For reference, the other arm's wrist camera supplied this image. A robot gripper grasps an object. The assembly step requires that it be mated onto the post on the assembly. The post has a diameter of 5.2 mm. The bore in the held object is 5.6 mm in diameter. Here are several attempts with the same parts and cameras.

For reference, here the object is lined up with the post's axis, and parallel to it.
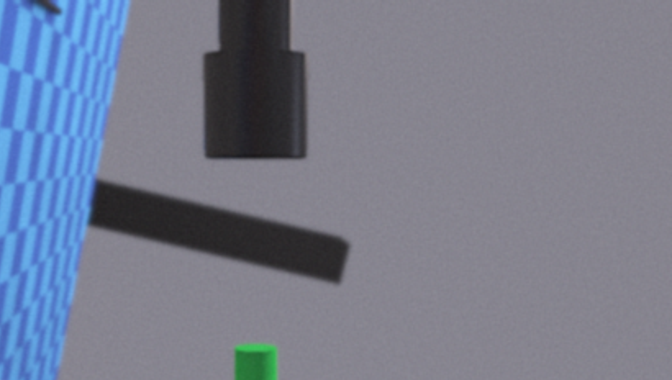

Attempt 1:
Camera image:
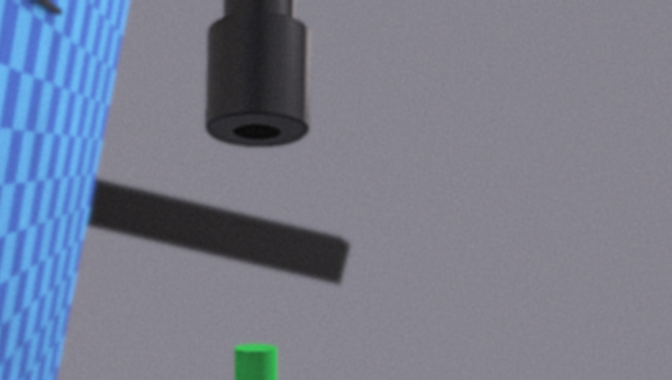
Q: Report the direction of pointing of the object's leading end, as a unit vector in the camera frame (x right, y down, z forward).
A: [-0.02, 1.00, -0.06]

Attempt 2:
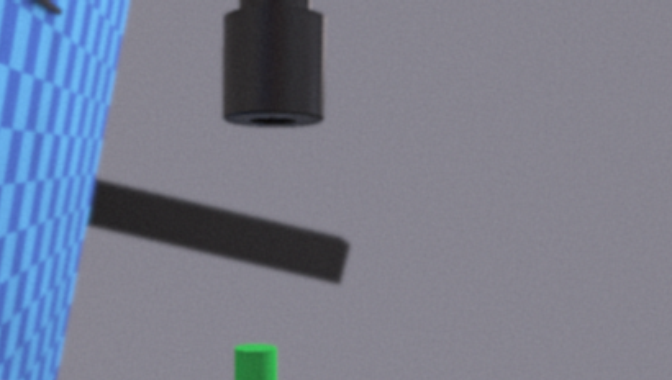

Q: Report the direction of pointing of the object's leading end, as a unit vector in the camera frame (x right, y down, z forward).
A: [-0.01, 0.99, 0.13]

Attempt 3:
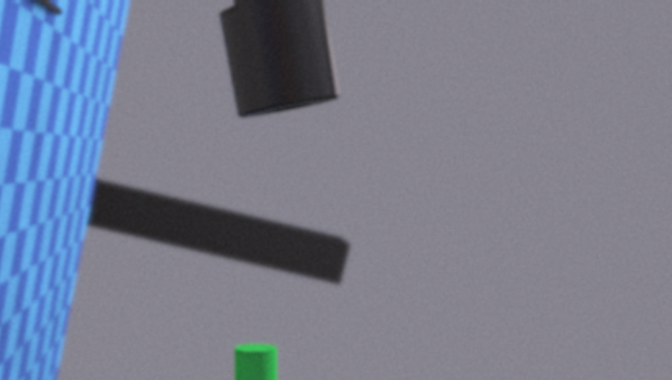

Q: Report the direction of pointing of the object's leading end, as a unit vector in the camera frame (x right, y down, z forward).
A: [0.18, 0.96, 0.22]

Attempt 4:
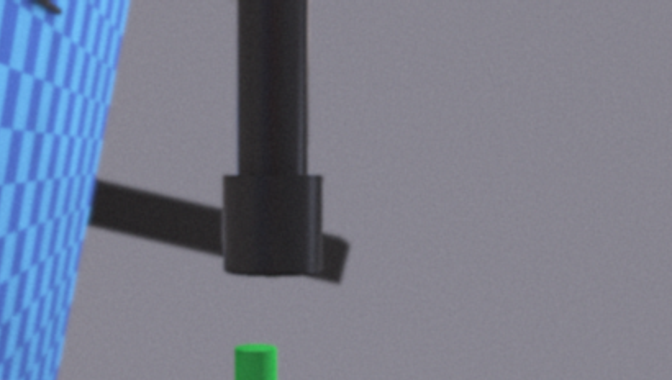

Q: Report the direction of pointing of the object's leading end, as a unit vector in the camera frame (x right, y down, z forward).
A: [0.00, 0.97, 0.23]

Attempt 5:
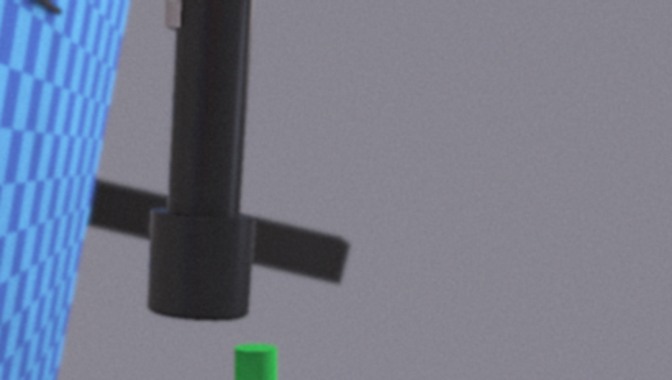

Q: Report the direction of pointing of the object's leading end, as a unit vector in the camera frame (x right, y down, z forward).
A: [-0.07, 0.97, 0.25]

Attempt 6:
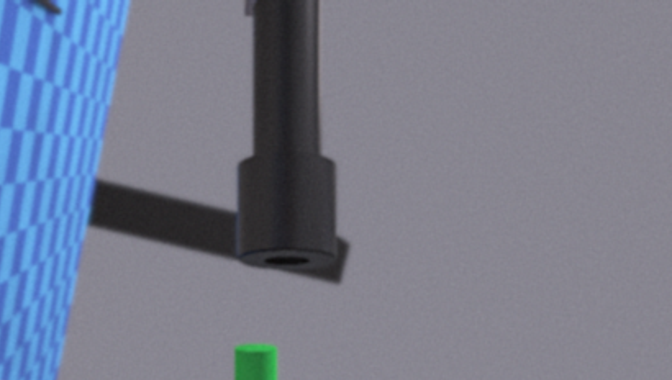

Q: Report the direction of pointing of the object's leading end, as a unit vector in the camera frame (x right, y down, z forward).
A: [0.00, 1.00, -0.07]
